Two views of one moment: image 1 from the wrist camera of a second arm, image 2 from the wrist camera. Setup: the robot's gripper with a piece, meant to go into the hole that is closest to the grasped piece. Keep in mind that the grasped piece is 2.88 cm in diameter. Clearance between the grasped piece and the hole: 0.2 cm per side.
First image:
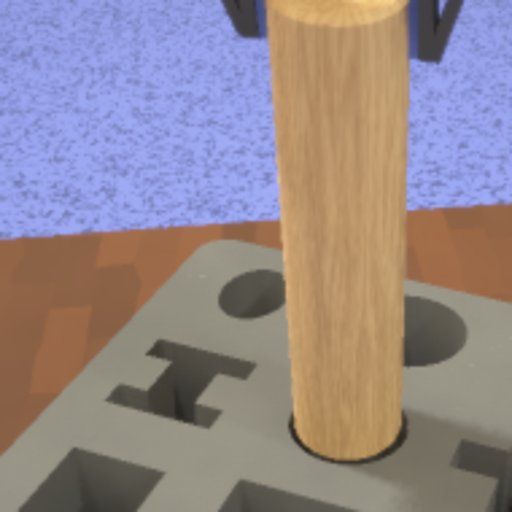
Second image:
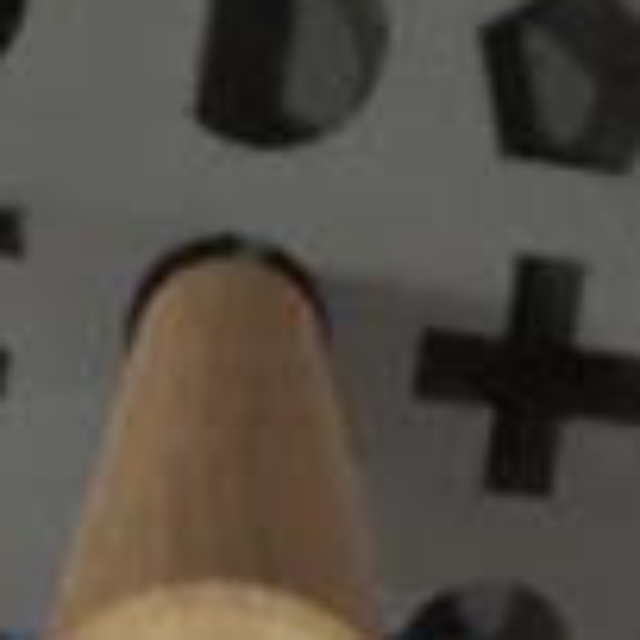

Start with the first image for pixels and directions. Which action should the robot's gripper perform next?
Tilt the piece's back end 2° right and 8° away from the camera, pivoting on its tip. Move the piece 2 mm away from the camera. Then slide it straight in.
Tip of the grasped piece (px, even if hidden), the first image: [348, 422]
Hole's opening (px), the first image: [349, 424]
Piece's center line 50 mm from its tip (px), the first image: [345, 284]
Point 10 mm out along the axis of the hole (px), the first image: [350, 396]
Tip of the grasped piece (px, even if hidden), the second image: [228, 347]
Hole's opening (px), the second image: [228, 336]
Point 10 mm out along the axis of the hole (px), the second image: [228, 342]
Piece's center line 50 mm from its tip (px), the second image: [225, 444]
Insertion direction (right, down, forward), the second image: [0.04, 0.03, 1.00]
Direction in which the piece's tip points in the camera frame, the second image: [0.05, -0.12, 0.99]
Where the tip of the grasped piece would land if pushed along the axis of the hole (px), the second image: [228, 346]
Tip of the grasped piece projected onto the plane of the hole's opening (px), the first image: [348, 428]

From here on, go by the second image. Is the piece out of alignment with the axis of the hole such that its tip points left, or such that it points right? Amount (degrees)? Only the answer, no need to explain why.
0°
